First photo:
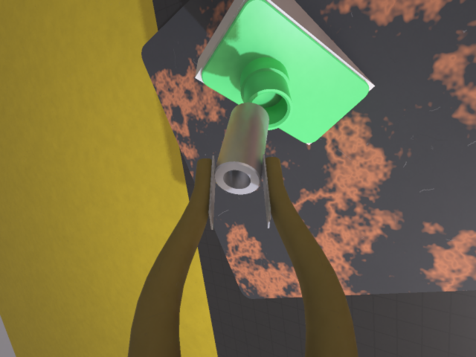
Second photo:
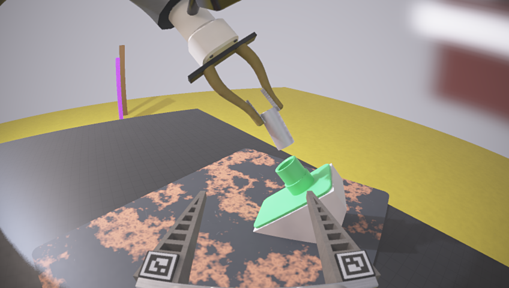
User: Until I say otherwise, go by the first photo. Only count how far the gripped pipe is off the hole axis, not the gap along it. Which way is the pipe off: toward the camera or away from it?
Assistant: Toward the camera, 8.3 mm.
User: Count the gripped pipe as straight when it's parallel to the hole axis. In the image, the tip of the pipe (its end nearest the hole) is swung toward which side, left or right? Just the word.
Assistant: right
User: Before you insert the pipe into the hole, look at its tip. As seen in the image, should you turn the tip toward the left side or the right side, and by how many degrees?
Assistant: The left side, 10 degrees
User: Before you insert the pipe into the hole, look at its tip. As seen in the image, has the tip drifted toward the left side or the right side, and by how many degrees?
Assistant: The right side, 10 degrees
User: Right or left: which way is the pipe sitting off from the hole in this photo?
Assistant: left
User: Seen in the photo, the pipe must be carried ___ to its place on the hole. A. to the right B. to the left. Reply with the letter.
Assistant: A
